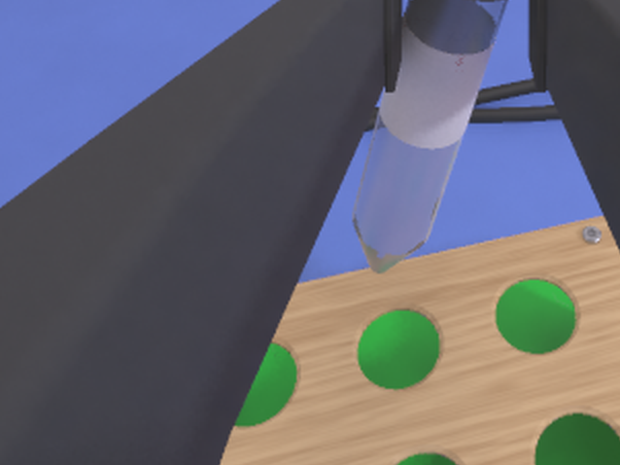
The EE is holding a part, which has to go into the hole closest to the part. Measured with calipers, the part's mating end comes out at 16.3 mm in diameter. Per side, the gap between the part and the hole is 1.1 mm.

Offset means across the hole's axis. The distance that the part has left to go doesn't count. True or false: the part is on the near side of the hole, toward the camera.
False

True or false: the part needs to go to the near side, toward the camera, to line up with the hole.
True

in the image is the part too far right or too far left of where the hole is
too far left

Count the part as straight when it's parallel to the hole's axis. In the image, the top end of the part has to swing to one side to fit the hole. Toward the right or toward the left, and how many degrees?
Toward the left, 16°

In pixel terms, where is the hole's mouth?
(398, 345)

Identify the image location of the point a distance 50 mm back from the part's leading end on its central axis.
(430, 91)

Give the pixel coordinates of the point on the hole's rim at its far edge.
(392, 307)

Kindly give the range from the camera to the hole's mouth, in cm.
21.6 cm

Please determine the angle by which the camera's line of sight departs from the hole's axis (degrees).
31°

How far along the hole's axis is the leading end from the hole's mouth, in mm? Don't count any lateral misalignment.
24.7 mm

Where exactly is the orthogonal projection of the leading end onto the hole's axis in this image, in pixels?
(388, 275)

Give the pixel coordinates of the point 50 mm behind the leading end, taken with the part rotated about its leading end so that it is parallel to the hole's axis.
(352, 89)
